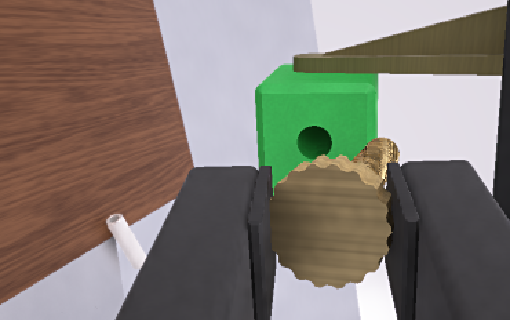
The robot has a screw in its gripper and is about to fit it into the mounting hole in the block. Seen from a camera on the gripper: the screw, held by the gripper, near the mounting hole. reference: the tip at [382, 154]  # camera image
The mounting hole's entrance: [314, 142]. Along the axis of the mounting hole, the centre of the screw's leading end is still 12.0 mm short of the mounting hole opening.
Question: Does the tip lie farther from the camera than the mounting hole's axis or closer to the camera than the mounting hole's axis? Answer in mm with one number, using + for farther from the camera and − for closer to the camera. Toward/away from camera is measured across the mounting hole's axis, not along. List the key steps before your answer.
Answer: Tip at [382, 154], mounting hole at [314, 142]
Gap along the axis ≈ 12.0 mm
Pushed straight in, it lands at [382, 140]
Its miss has a component of 17.8 px closer to the camera
Scale that way ≈ 4.05 px/mm
Offset = 17.8 / 4.05 = 4.4 mm
=> -4.4
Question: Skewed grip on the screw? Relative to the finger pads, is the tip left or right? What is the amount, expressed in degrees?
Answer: 15° right
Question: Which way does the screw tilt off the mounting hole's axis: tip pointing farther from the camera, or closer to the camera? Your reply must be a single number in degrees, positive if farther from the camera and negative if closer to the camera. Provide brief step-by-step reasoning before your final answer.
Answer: If it were straight, the screw would be seen about 16° from end-on
It's seen about 15° from end-on
Its rear end leans 16 - 15 = 1° closer to the camera, so its tip points farther from the camera
=> 1
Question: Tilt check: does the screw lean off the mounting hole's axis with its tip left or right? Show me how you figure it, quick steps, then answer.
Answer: Tip at [382, 154]
50 mm back along its center line: [328, 224]
If it were straight, that would be at [377, 248]
The difference has a component of 53.7 px left
At about 6.82 px/mm, that's 53.7 / 6.82 = 7.9 mm
Its rear end leans asin(7.9 / 50) = 9° that way, so its tip points right
=> Right
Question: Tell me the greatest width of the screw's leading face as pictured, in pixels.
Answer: 35
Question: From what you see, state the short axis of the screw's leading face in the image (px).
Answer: 34
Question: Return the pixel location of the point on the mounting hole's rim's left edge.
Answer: [297, 138]
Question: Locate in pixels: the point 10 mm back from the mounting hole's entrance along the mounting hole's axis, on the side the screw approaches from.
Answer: [309, 154]
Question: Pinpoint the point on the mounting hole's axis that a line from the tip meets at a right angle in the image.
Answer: [308, 156]
